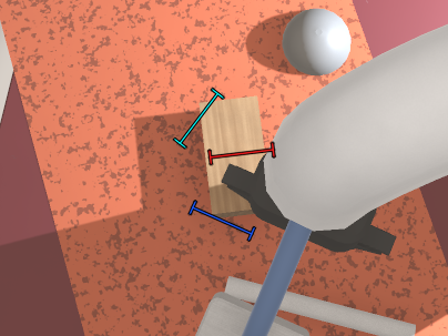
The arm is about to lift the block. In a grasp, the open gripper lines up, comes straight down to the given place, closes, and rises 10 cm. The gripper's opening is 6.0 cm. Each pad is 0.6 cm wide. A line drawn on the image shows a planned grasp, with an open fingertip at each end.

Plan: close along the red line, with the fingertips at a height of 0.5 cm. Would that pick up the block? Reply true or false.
false
